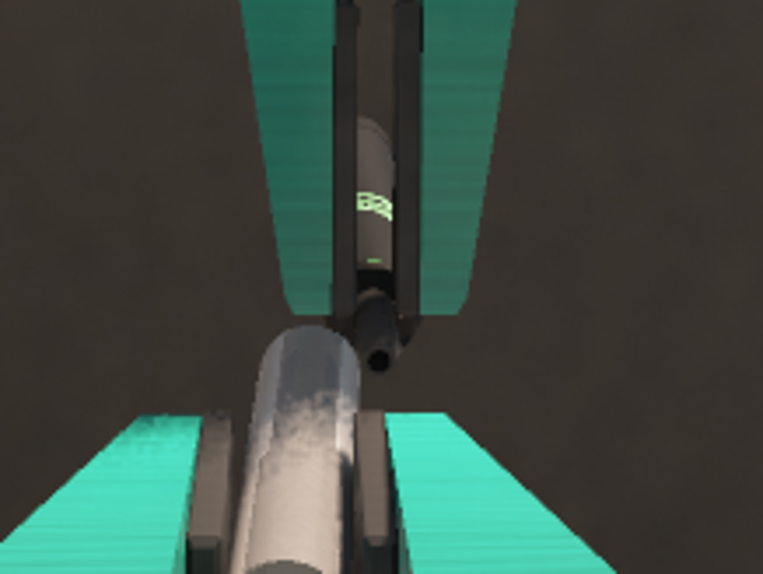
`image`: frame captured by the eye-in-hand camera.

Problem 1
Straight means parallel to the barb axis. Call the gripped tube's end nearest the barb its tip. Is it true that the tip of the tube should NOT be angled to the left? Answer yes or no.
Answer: no
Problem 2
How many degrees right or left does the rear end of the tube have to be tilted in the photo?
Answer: 2° right.
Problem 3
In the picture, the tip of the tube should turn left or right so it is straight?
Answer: left
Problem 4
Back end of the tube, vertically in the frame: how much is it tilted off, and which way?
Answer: 3°, down
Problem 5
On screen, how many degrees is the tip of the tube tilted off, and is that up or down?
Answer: 3°, up
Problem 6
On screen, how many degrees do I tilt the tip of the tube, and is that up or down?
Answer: 3°, down
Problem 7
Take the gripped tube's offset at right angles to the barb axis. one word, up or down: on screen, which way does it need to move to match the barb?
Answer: down
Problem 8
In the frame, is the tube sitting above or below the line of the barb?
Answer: Above
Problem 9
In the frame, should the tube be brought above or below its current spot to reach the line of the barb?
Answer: Below
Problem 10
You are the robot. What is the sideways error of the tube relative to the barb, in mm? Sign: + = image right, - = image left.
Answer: -6 mm
